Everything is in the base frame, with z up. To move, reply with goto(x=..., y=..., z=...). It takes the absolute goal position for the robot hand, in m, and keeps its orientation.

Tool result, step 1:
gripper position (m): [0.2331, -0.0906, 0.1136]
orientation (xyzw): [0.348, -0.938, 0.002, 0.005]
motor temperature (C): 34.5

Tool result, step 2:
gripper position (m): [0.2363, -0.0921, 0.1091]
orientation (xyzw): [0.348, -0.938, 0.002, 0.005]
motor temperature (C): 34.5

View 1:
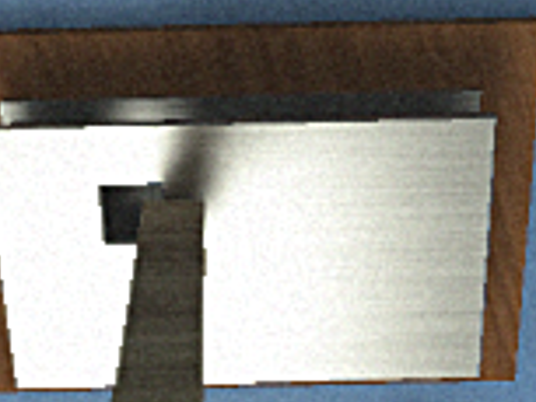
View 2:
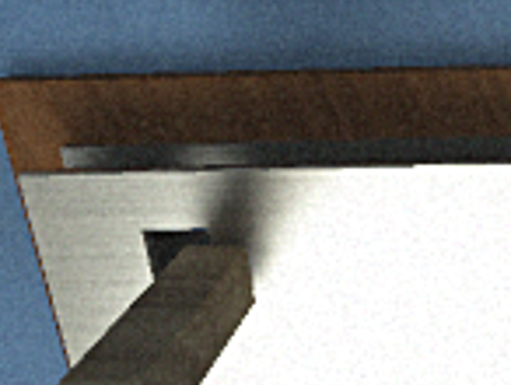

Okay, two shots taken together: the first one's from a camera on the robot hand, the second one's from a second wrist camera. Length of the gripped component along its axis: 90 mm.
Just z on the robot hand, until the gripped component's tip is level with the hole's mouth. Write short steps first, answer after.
Now at [0.2363, -0.0921, 0.1091]
Move by [0.0000, 0.0000, -0.0028]
x: 0.2363 + 0.0000 = 0.2363
y: -0.0921 + 0.0000 = -0.0921
z: 0.1091 - 0.0028 = 0.1063
=> goto(x=0.2363, y=-0.0921, z=0.1063)

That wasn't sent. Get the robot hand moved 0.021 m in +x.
goto(x=0.2573, y=-0.0921, z=0.1091)

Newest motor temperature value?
34.5 C
